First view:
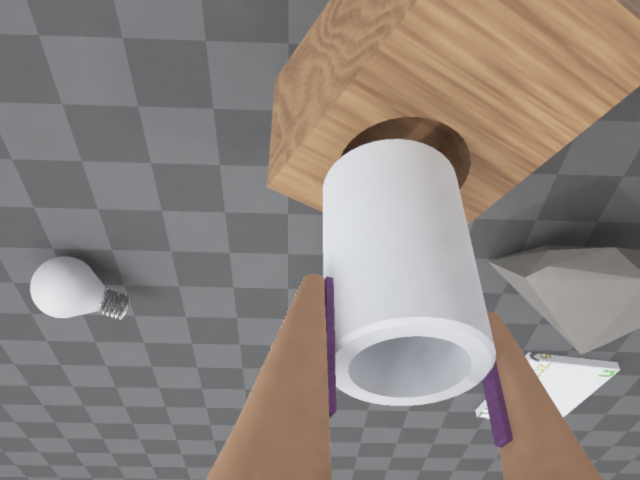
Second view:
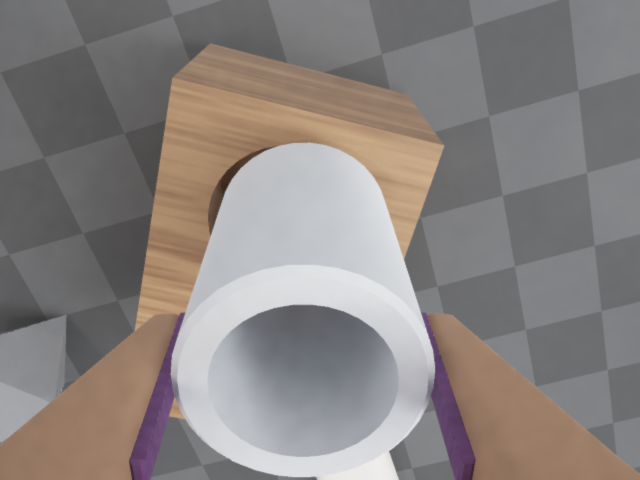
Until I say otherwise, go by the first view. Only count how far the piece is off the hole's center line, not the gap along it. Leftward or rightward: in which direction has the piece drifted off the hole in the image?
Leftward
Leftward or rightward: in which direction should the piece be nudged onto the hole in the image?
Rightward
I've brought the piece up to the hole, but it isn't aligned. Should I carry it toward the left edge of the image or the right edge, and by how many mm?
The right edge, 4 mm
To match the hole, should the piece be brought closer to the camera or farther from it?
Closer
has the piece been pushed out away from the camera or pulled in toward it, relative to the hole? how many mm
pushed out away from the camera, 1 mm
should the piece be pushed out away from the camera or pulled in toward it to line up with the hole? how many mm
pulled in toward the camera, 1 mm
